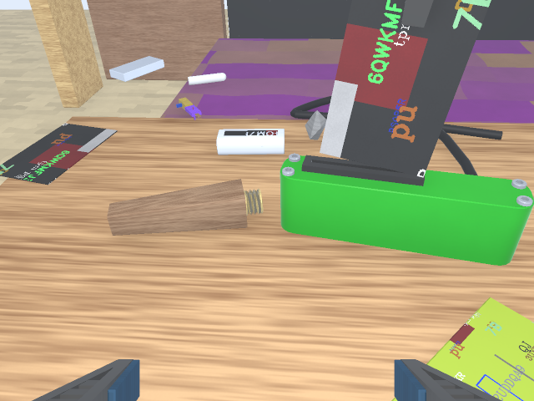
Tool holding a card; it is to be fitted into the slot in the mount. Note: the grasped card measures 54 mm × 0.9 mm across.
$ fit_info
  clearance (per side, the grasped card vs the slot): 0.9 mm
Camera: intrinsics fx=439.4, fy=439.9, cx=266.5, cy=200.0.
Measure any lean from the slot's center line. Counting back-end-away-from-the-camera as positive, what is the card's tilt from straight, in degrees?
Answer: 2 degrees
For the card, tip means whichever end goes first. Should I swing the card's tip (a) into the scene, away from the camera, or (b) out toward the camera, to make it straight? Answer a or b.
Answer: a
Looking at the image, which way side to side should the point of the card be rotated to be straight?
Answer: Right
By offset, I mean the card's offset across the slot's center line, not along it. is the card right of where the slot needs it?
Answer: yes
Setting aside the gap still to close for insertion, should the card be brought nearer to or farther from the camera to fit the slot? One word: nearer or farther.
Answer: farther
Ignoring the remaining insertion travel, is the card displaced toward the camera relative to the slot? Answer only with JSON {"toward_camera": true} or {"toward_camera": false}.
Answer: {"toward_camera": true}
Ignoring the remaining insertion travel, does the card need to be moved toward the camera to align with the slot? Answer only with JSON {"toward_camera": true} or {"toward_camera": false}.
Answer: {"toward_camera": false}
